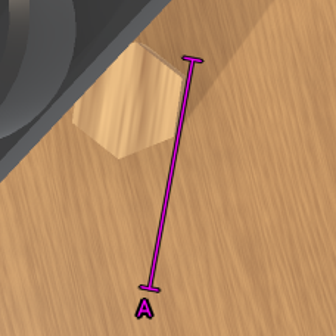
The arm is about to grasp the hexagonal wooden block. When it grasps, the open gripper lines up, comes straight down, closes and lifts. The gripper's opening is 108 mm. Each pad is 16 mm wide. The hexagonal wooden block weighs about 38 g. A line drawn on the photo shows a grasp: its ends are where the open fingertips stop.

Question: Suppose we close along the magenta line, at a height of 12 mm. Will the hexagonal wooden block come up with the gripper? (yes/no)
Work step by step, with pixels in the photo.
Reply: Open fingertips: [149, 288] and [192, 59]
Way in: clear.
The fingers overlap it by 24 mm from their tips.
They only catch its edge, so the first finger pushes it aside.
Answer: no
